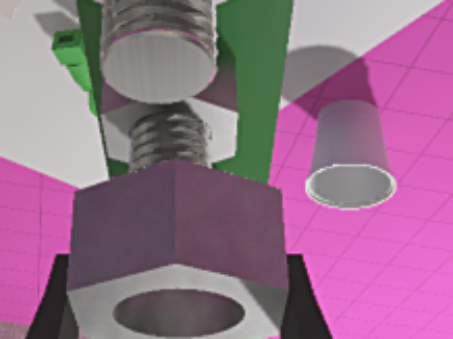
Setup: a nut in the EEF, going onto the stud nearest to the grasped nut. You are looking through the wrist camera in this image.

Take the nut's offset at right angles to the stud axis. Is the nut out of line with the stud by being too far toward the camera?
No
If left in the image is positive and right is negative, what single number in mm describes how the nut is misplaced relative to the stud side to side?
-4.3 mm
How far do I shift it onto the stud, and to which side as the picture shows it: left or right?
4.3 mm to the left
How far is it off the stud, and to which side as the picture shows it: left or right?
4.3 mm to the right
